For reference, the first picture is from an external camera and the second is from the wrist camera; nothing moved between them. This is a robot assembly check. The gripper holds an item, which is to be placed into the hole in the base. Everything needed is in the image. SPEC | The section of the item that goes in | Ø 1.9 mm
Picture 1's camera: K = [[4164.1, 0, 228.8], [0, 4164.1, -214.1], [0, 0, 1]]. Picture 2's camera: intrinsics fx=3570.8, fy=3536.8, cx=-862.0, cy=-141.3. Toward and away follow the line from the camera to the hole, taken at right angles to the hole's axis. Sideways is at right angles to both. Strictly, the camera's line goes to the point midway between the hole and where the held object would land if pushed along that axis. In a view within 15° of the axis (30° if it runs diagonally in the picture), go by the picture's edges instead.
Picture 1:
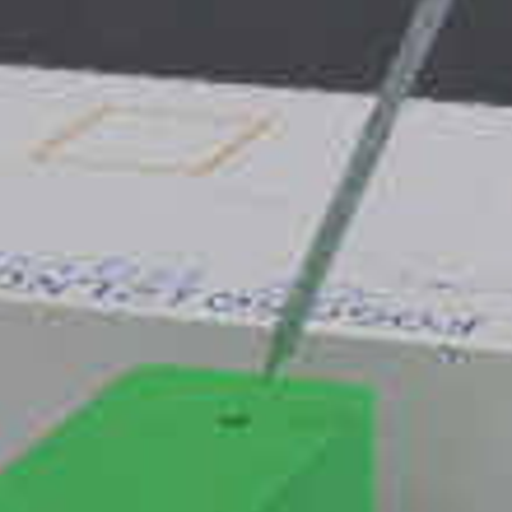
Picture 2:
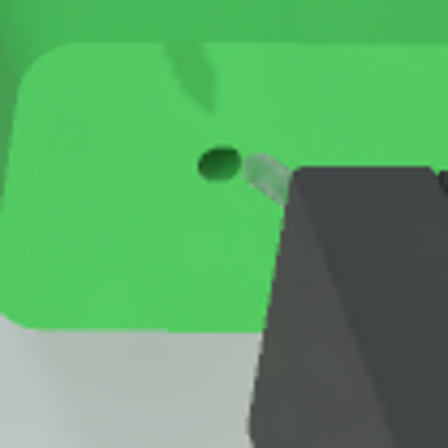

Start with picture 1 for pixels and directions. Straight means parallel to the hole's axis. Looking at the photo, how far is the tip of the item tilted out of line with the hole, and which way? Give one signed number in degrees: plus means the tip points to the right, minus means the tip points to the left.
-22°
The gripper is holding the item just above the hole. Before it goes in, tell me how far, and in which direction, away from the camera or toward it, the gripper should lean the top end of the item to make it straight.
7 degrees, away from the camera
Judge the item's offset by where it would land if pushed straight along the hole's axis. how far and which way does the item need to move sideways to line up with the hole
2.2 mm left
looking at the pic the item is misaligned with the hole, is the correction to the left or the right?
to the left
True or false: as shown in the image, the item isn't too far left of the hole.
True
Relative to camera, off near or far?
Near
